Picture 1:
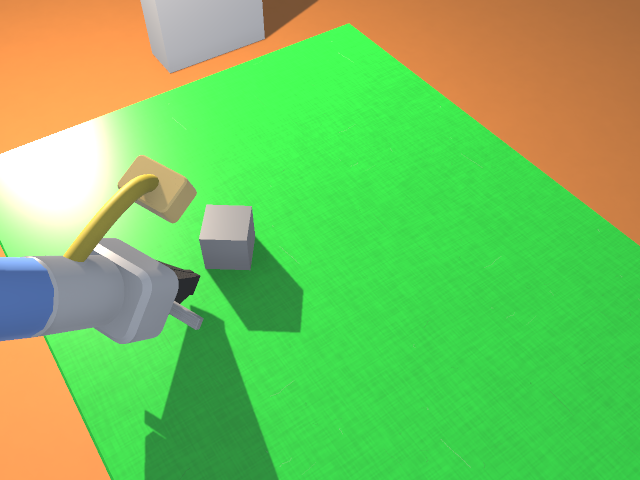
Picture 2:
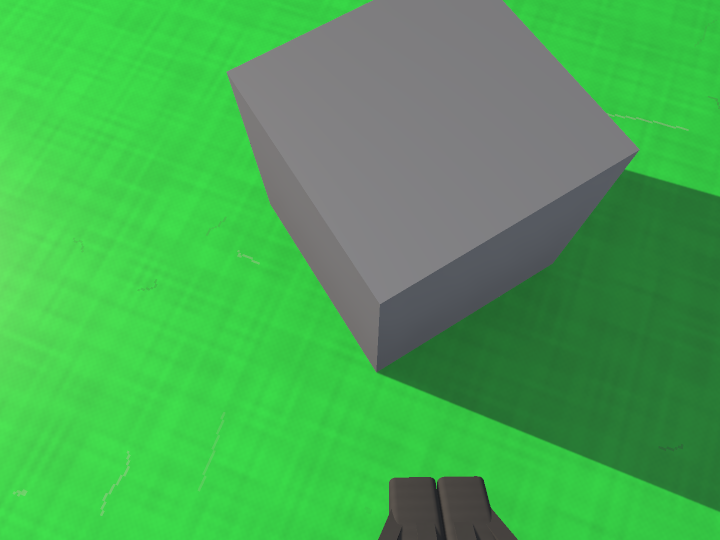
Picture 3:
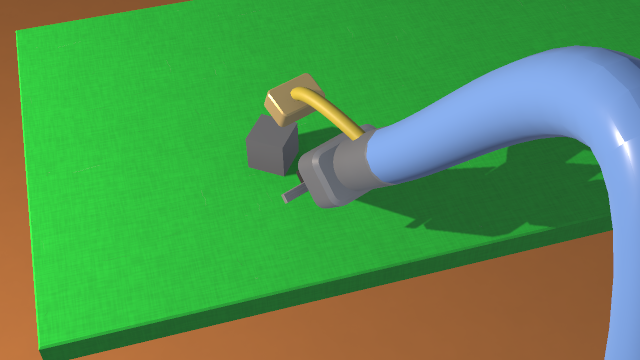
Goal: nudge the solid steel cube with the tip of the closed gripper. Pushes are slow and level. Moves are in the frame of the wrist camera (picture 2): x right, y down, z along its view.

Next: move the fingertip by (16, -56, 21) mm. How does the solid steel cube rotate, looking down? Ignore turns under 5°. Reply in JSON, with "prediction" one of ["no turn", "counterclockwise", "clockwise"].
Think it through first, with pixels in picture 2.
The push goes from (434, 523) to (504, 184).
In picture 2, it goes mostly up.
The center of mass is at (415, 182). Projected to the push's height, it's at (413, 200).
The push's line passes right of the center of mass.
Pushing up, right of the center of mass, turns it counterclockwise.
Answer: {"prediction": "counterclockwise"}

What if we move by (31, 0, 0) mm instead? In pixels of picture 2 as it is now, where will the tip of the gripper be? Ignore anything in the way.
(635, 523)
